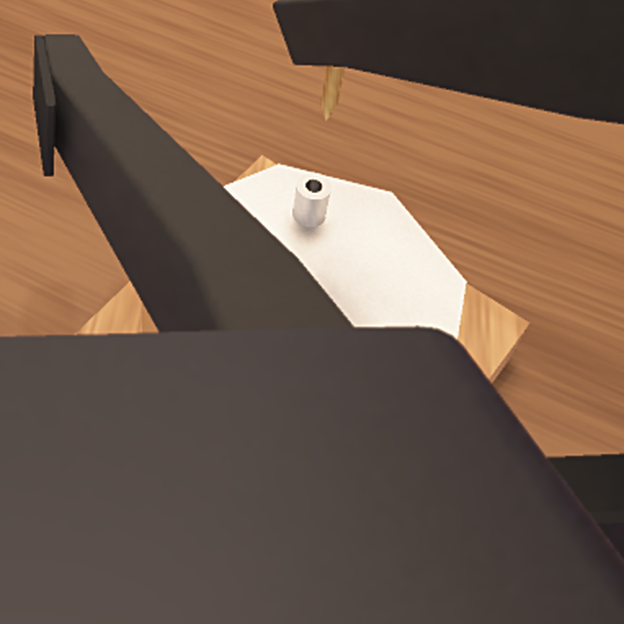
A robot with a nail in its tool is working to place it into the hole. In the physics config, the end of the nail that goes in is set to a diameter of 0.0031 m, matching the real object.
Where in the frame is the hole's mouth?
(314, 185)
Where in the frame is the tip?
(325, 119)
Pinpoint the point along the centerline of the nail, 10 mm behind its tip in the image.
(333, 81)
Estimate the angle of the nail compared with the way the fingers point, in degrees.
48°
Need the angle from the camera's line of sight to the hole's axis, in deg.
39°
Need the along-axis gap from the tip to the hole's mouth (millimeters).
19.6 mm
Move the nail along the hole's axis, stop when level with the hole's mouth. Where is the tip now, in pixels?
(314, 185)
